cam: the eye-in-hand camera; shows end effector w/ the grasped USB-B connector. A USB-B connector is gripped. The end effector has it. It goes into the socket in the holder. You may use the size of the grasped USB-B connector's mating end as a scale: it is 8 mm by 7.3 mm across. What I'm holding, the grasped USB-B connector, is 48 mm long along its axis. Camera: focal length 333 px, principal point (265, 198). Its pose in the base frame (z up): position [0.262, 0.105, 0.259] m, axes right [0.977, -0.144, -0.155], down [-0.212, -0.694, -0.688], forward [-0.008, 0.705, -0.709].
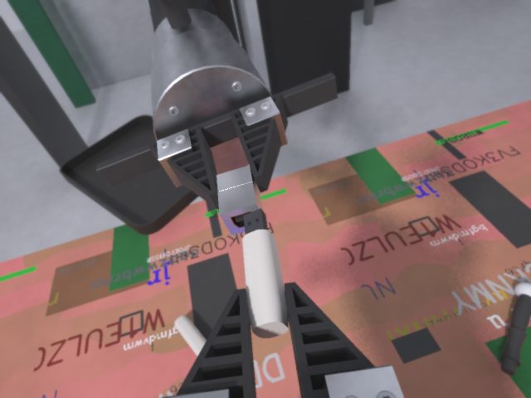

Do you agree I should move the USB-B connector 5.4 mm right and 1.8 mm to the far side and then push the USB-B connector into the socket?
Not yet. That move goes the wrong way. Twist the USB-B connector 11° clockwise, as seen from its tail end. Move the USB-B connector 5.4 mm left and 1.8 mm to the far side. Then push it straight in.

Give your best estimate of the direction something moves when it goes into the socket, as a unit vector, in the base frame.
[0.00, 1.00, 0.03]

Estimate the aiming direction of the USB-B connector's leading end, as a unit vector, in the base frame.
[0.03, 1.00, 0.00]

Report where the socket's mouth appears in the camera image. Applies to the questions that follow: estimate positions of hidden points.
(243, 220)

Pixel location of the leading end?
(256, 216)

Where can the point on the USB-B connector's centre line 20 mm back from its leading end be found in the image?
(261, 256)

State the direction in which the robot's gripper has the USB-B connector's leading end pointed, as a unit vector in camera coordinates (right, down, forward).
[-0.11, -0.70, 0.71]

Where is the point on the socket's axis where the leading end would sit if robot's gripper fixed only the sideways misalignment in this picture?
(243, 221)

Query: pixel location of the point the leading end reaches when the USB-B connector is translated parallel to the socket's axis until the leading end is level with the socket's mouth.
(256, 215)
